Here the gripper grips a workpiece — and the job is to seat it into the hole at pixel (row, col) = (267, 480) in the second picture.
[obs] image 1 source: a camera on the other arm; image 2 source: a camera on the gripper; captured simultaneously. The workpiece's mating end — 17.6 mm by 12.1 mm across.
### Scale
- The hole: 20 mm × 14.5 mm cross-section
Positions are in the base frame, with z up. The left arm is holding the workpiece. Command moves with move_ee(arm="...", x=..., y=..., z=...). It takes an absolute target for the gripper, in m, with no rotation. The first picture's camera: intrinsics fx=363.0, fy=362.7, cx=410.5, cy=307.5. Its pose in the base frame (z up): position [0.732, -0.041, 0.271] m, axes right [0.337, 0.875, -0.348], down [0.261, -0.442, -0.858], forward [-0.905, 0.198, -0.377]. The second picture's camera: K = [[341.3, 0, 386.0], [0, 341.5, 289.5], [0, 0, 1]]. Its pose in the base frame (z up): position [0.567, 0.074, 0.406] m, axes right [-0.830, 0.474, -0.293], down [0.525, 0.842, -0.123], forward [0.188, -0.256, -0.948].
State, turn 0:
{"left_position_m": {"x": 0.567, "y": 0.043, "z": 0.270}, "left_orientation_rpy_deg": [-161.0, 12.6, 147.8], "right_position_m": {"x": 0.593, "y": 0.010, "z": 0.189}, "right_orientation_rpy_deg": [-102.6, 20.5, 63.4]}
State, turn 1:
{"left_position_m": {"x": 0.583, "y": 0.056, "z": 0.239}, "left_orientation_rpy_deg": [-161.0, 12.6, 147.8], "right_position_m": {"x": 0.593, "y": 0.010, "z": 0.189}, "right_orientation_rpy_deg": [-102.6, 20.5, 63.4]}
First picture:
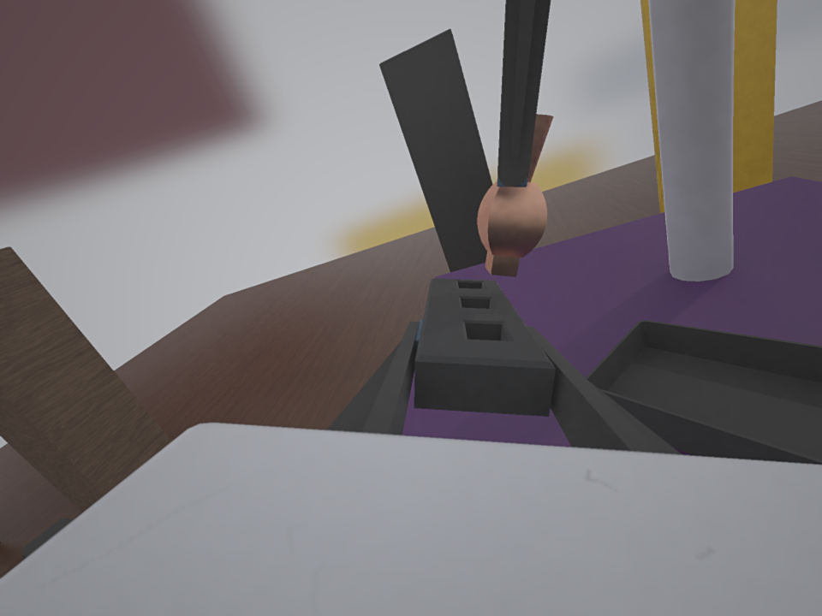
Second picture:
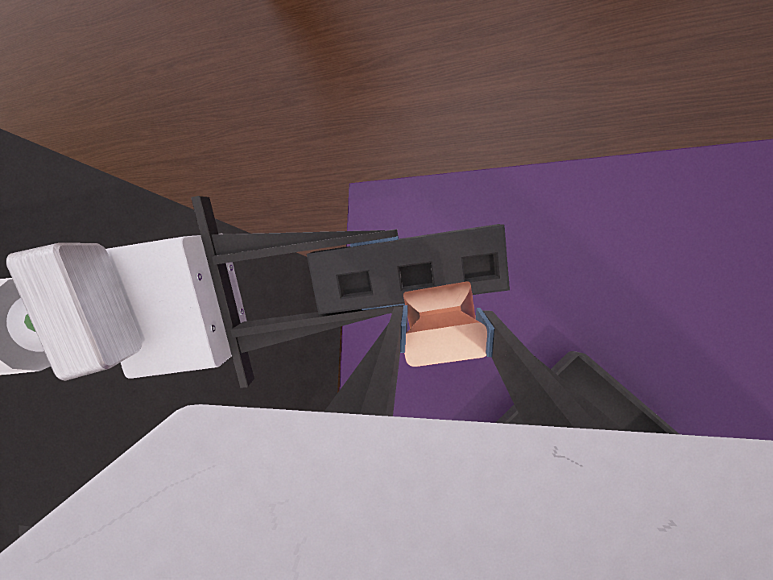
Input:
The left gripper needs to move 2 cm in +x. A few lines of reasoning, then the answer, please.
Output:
Now at {"x": 0.583, "y": 0.056, "z": 0.239}
Move by {"x": 0.020, "y": 0.000, "z": 0.000}
x: 0.583 + 0.020 = 0.603
y: 0.056 + 0.000 = 0.056
z: 0.239 + 0.000 = 0.239
Answer: move_ee(arm="left", x=0.603, y=0.056, z=0.239)
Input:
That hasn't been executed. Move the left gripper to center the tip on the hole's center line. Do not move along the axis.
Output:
move_ee(arm="left", x=0.553, y=0.058, z=0.238)
